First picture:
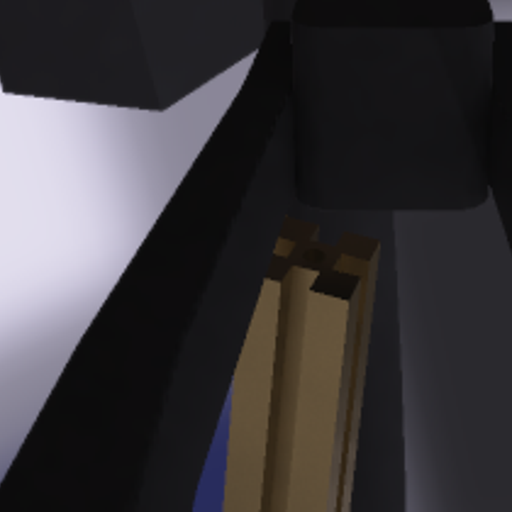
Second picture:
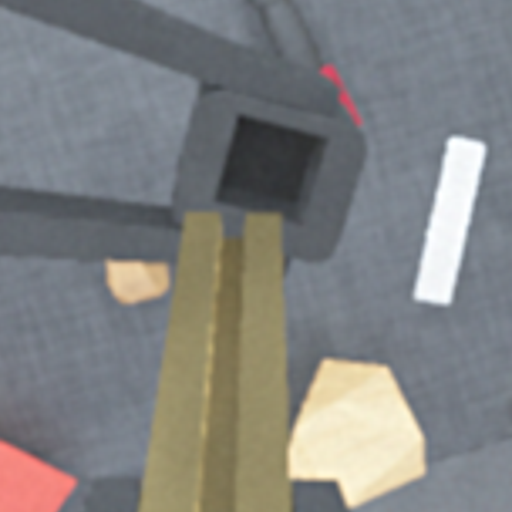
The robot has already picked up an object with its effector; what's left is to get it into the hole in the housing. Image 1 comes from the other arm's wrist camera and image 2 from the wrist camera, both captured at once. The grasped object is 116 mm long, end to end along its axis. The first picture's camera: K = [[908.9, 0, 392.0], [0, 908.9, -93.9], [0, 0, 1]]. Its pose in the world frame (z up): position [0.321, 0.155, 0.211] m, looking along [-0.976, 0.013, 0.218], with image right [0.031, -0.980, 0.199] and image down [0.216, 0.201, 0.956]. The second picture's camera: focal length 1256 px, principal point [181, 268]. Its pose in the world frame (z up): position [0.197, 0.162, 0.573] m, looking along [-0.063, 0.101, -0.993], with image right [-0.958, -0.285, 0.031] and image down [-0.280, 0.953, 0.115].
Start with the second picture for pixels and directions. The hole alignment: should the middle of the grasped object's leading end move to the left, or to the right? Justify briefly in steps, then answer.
Tip at [232, 256], hole at [270, 170]
Gap along the axis ≈ 17.9 mm
Pushed straight in, it lands at [231, 233]
Its miss has a component of 37.7 px to the left
Scale that way ≈ 4.43 px/mm
Offset = 37.7 / 4.43 = 8.5 mm
Final answer: Right
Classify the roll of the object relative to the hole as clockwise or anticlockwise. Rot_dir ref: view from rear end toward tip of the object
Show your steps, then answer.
Across its tip, its midline runs from [186, 256] to [279, 257]
Matched to the hole, that would run from [187, 245] to [277, 268]
So it's rolled about 15° anticlockwise
Final answer: Anticlockwise
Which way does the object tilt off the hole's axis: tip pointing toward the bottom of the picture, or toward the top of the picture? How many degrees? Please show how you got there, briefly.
Tip at [232, 256]
50 mm back along its center line: [226, 366]
If it were straight, that would be at [236, 340]
The difference has a component of 26.7 px toward the bottom of the picture
At about 5.28 px/mm, that's 26.7 / 5.28 = 5.1 mm
Its rear end leans asin(5.1 / 50) = 6° that way, so its tip points toward the top of the picture
Final answer: 6° up
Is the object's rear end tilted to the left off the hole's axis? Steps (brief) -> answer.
Tip at [232, 256]
50 mm back along its center line: [226, 366]
If it were straight, that would be at [236, 340]
The difference has a component of 9.3 px to the left
At about 5.66 px/mm, that's 9.3 / 5.66 = 1.6 mm
Its rear end leans asin(1.6 / 50) = 2° that way, so its tip points to the right
Final answer: Yes
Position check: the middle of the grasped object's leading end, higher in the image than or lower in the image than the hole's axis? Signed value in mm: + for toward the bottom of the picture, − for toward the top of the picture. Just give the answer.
14.9
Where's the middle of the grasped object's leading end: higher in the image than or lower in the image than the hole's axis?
Lower
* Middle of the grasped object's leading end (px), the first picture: [314, 255]
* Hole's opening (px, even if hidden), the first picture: [403, 155]
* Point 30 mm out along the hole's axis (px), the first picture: [403, 298]
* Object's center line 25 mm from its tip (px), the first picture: [302, 372]
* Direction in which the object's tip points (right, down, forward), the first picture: [0.11, -0.97, -0.21]
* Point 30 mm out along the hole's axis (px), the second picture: [276, 203]
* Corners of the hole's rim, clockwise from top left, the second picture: [238, 113], [329, 137], [302, 225], [213, 201]
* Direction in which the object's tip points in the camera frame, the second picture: [0.06, -0.40, 0.92]
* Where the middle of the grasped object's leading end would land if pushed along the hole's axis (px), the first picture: [312, 167]
